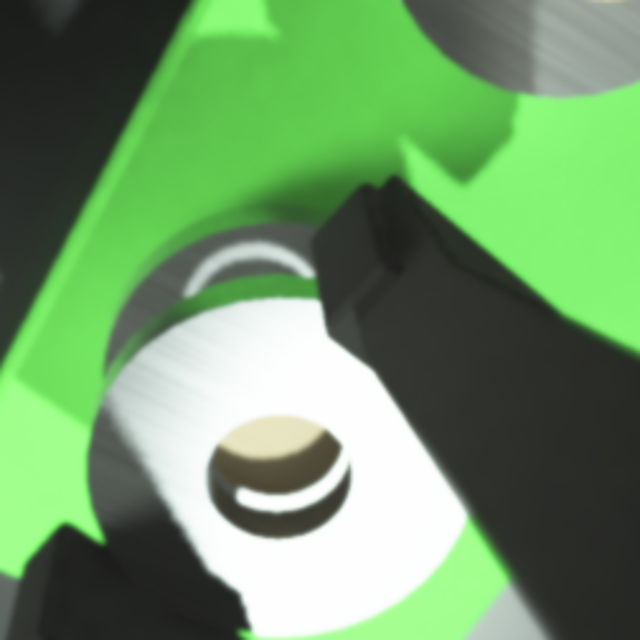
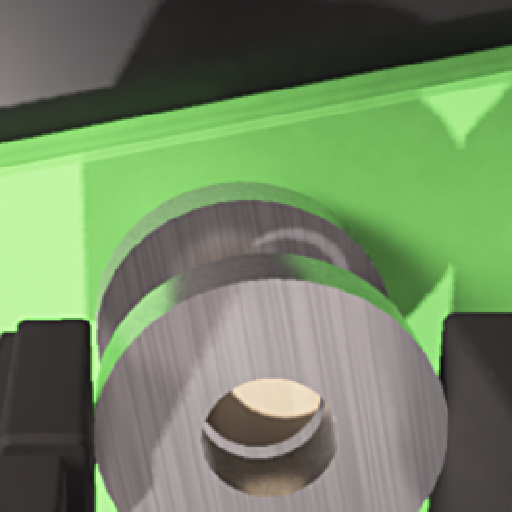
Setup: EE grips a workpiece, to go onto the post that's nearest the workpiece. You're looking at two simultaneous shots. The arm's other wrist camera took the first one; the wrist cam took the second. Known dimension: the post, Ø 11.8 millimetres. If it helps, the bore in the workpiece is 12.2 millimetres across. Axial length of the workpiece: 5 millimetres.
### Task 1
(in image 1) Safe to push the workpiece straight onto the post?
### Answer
Yes. It's lined up and straight, so guide it straight on.
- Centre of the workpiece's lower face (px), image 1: (277, 447)
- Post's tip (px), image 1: (277, 439)
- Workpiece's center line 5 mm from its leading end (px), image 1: (278, 477)
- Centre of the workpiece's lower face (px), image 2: (260, 403)
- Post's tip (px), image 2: (258, 394)
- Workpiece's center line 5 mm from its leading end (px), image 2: (269, 437)
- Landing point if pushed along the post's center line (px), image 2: (258, 393)
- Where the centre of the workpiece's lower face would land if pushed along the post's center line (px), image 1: (276, 439)
